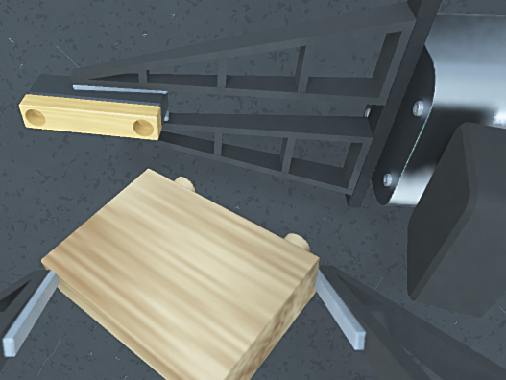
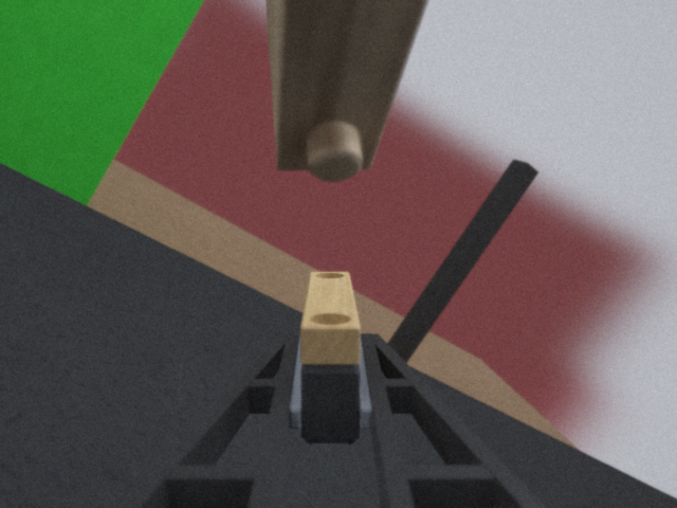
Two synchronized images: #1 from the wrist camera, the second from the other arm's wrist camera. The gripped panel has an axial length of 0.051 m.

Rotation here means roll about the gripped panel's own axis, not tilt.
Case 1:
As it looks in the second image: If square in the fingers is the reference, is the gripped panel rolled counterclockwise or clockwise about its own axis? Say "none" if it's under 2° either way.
Clockwise
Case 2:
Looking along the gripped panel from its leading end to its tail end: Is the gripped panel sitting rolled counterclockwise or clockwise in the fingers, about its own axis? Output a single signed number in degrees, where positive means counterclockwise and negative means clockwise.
-12
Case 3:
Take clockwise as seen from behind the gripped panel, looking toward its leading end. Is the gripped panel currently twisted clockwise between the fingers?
No
